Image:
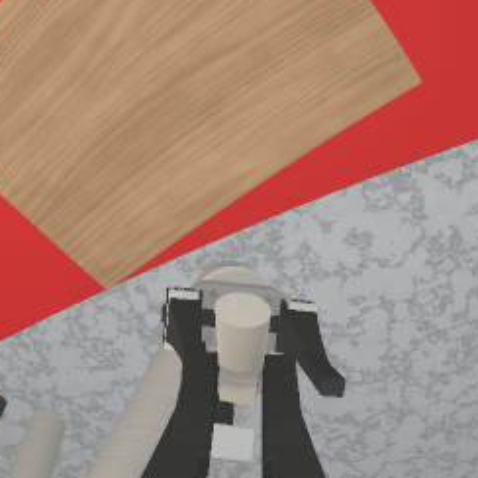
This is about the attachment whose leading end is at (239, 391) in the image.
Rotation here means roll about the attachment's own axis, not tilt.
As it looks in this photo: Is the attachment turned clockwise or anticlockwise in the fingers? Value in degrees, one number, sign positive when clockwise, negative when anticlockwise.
7.7

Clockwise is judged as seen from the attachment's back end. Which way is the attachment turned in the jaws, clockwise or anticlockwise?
clockwise
